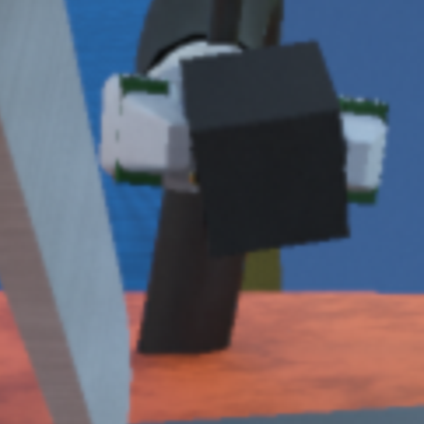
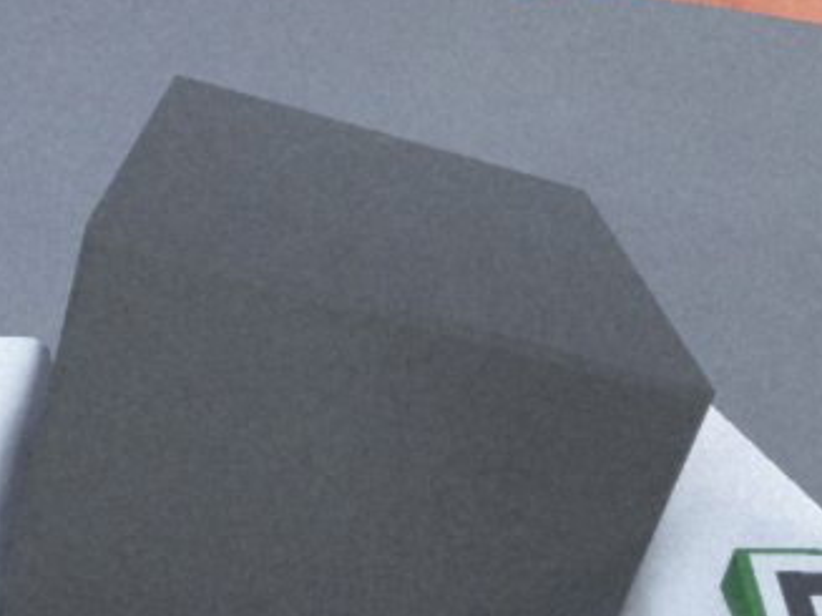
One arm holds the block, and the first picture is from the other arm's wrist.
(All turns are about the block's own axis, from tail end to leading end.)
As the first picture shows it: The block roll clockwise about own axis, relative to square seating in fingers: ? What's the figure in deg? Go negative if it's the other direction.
-15
